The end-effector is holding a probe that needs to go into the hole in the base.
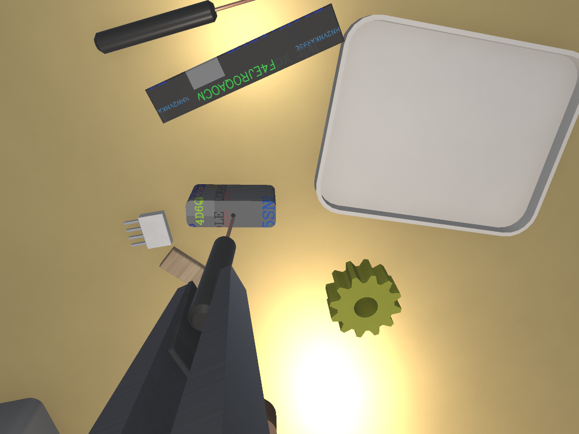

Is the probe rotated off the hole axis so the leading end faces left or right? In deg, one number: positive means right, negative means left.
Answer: 2

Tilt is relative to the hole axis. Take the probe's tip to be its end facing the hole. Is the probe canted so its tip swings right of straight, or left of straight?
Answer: Right

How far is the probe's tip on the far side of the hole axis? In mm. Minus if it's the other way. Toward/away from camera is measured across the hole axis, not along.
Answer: 0.4

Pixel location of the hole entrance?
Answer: (233, 215)

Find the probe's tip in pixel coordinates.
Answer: (233, 217)

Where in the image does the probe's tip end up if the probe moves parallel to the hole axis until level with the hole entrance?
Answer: (233, 216)

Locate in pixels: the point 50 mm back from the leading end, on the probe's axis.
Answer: (222, 254)

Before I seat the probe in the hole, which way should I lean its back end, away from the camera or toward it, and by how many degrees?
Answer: Away from the camera, by 2 degrees.

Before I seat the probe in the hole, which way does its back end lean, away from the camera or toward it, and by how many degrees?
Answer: Toward the camera, by 2 degrees.

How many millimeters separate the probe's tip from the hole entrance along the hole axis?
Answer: 1.2 mm

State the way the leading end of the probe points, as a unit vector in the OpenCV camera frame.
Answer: [-0.02, -0.34, 0.94]

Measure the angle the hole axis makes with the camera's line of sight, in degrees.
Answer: 23°
